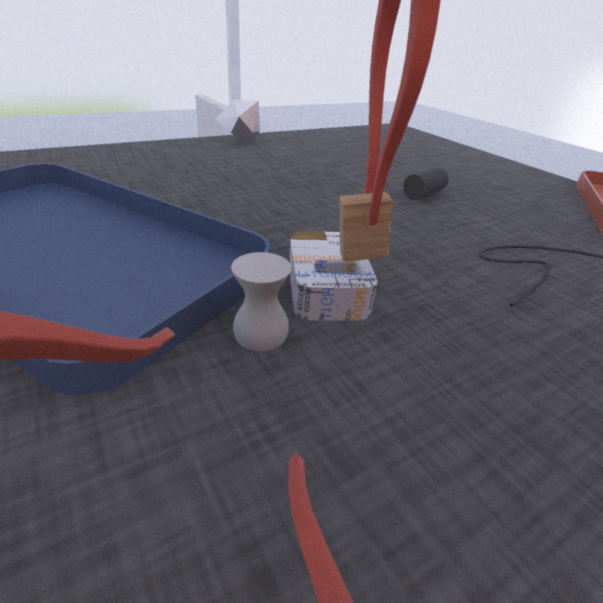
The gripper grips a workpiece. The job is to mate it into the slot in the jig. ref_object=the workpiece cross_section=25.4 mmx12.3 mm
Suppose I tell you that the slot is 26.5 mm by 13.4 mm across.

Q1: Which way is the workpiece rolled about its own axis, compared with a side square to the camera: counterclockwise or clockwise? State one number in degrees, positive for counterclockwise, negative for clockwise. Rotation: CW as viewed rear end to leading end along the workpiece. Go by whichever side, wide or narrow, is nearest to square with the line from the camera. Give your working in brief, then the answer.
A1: Across its leading end, its midline runs from x=341, y=256 to x=386, y=252
Square to the camera, that would run from x=340, y=254 to x=386, y=254
So it's rolled about 13° counterclockwise
Answer: +13
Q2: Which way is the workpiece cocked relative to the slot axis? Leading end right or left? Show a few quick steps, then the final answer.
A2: Leading end at x=363, y=254
30 mm back along its center line: x=365, y=203
If it were straight, that would be at x=372, y=203
The difference has a component of 7.0 px left
At about 1.95 px/mm, that's 7.0 / 1.95 = 3.6 mm
Its rear end leans asin(3.6 / 30) = 7° that way, so its leading end points right
Answer: right
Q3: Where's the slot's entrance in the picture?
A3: x=337, y=266
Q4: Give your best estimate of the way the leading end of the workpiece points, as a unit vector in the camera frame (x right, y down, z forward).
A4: [0.06, 0.81, 0.58]
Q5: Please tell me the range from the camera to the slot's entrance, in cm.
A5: 23.5 cm
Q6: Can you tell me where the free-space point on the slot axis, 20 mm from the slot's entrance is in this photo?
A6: x=341, y=234
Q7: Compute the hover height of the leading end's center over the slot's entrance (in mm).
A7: 9.4 mm
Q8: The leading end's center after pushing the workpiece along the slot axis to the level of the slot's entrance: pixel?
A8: x=361, y=269
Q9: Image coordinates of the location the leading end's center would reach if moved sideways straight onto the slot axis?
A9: x=339, y=251
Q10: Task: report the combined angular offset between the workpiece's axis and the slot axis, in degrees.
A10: 7°
